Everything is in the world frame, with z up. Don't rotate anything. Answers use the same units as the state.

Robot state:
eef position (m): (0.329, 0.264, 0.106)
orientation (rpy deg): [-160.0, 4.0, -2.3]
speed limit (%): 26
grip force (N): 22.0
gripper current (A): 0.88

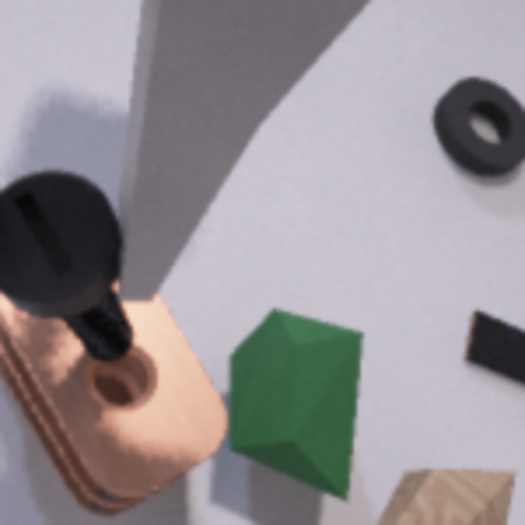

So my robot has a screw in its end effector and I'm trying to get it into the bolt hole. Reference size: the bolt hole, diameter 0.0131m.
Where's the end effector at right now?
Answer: (0.329, 0.264, 0.106)
